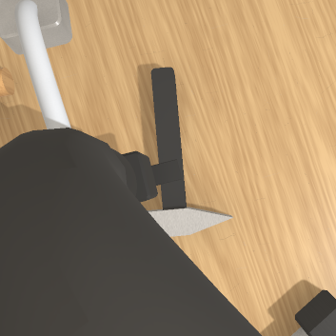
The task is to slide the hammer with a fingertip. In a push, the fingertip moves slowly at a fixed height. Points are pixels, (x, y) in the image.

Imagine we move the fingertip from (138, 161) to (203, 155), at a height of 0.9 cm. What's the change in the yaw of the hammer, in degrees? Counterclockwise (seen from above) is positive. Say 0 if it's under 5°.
-42
